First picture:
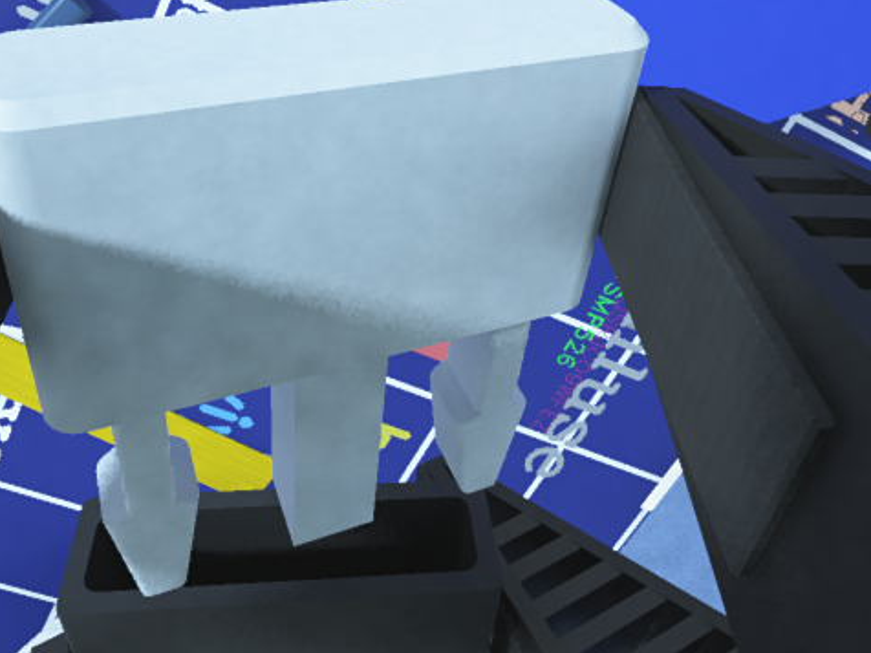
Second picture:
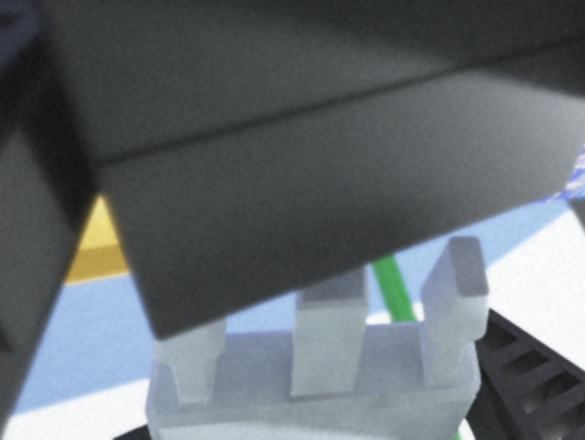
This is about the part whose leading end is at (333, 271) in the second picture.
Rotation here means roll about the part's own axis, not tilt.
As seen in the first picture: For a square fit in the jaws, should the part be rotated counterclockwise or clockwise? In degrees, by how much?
20° clockwise

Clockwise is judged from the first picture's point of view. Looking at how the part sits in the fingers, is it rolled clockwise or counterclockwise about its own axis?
Counterclockwise

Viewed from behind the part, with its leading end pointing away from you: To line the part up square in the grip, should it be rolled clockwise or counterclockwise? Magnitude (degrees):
20° clockwise
